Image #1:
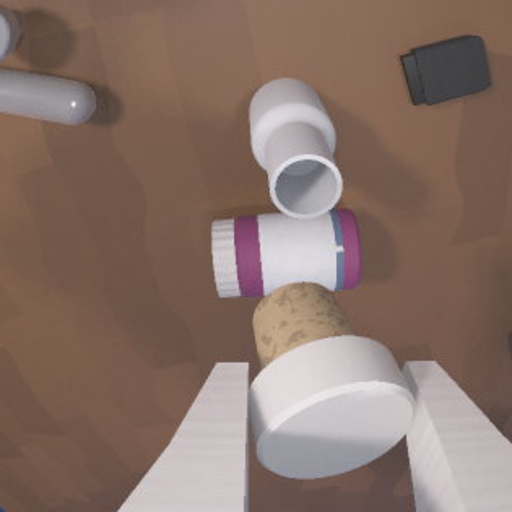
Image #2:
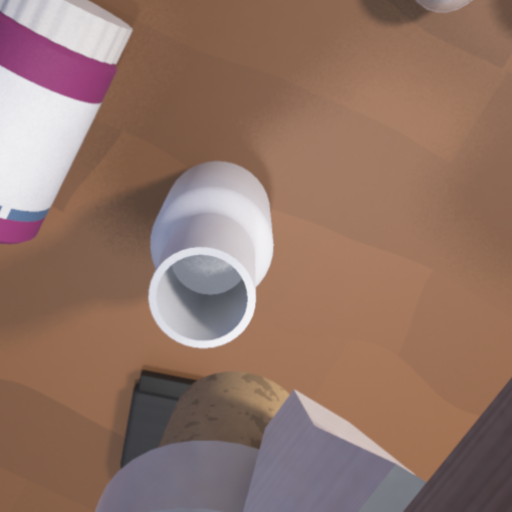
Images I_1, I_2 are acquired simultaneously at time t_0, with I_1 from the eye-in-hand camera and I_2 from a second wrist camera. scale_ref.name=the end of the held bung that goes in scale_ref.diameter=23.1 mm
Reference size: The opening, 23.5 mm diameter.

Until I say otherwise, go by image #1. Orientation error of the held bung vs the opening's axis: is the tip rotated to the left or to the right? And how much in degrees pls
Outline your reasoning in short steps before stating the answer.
Tip at (295, 315)
30 mm back along its center line: (332, 417)
If it were straight, that would be at (309, 420)
The difference has a component of 23.0 px to the right
At about 5.07 px/mm, that's 23.0 / 5.07 = 4.5 mm
Its back end leans asin(4.5 / 30) = 9° that way, so its tip points to the left
Answer: left, 9°
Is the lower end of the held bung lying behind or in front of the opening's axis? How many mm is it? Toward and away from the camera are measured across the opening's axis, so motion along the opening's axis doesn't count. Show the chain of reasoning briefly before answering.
Image #1: tip at (295, 315), opening at (306, 187)
Image #2: tip at (238, 428), opening at (201, 298)
Let g be the gap along the axis, d the offset away from image #1's camera, and s the offset to the right in image #1
s ≈ -10.4 mm
In image #1 it looks 28.6 mm out along the axis: 0.48 g + 0.88 d + 0.05 s = 28.6
In image #2 it looks 9.2 mm across the axis (right is positive): -0.98 d - 0.18 s = 9.2
Solving: g = 74.4 mm, d = -7.5 mm
Answer: in front, 7.5 mm
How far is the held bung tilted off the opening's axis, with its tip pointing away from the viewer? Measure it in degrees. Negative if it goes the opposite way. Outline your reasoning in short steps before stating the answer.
If it were straight, the held bung would be seen about 44° from end-on
It's seen about 46° from end-on
Its back end leans 46 - 44 = 2° away from the viewer, so its tip points toward the viewer
Answer: -2
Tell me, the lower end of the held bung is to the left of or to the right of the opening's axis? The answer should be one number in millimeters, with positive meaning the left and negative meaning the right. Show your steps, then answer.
Tip at (295, 315), opening at (306, 187)
Gap along the axis ≈ 74.9 mm
Pushed straight in, it lands at (275, 175)
Its miss has a component of 28.2 px to the left
Scale that way ≈ 2.71 px/mm
Offset = 28.2 / 2.71 = 10.4 mm
Answer: +10.4
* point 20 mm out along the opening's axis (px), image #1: (313, 214)
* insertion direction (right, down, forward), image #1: [-0.04, -0.69, 0.72]
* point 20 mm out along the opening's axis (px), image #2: (196, 329)
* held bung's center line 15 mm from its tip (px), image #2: (227, 497)
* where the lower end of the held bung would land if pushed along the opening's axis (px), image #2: (244, 272)
